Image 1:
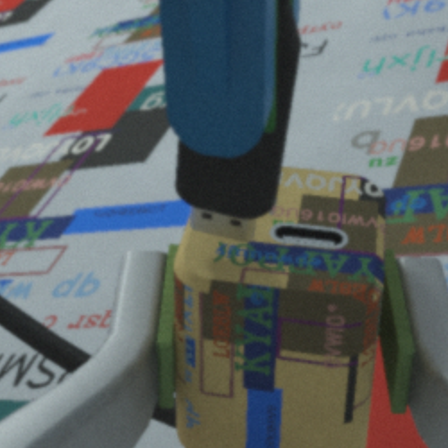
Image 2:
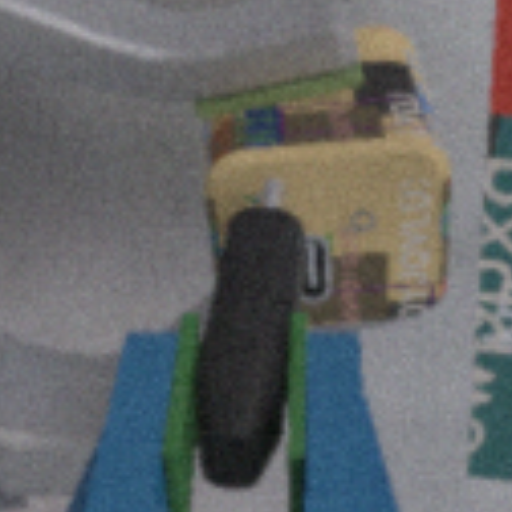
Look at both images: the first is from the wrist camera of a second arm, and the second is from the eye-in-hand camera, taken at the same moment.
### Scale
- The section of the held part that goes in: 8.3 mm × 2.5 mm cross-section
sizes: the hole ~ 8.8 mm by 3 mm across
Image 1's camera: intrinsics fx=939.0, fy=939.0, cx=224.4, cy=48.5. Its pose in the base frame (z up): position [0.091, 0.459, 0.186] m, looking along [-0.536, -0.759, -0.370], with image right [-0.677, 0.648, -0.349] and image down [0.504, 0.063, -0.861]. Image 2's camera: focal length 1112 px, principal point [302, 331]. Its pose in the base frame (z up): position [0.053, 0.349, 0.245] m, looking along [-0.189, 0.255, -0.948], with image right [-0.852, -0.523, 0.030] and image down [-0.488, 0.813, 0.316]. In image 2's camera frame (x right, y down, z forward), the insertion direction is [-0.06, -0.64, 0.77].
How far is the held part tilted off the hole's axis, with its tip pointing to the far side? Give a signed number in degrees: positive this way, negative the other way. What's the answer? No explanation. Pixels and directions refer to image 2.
-6

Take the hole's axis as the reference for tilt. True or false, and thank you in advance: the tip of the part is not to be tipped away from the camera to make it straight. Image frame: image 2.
False

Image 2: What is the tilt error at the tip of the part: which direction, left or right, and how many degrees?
Right, 9°

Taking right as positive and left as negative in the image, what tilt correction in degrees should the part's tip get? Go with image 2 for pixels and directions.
-9°

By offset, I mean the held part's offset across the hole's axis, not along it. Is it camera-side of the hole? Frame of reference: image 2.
Yes.

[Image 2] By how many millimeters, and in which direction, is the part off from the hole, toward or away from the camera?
11 mm toward the camera
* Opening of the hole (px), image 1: [308, 235]
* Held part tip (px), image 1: [221, 230]
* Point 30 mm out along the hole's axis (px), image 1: [322, 24]
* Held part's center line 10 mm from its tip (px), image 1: [228, 173]
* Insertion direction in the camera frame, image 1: [-0.01, 0.89, 0.45]
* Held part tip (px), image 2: [274, 206]
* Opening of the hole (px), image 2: [312, 269]
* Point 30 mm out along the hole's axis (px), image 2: [333, 450]
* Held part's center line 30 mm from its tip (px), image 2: [238, 412]
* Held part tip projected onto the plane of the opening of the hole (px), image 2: [273, 195]
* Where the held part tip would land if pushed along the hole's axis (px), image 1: [221, 244]

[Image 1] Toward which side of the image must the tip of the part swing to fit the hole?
Right

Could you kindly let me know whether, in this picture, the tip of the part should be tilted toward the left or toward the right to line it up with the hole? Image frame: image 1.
The tip should be tilted toward the right.
